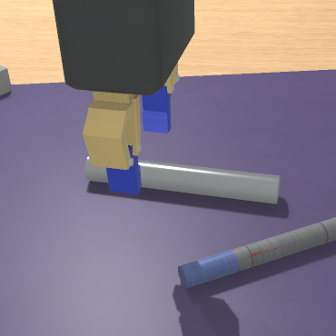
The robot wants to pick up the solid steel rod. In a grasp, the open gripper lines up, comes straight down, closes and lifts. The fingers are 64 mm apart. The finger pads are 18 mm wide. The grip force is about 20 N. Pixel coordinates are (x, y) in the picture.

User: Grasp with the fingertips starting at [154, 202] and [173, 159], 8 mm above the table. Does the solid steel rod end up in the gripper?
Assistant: Yes.
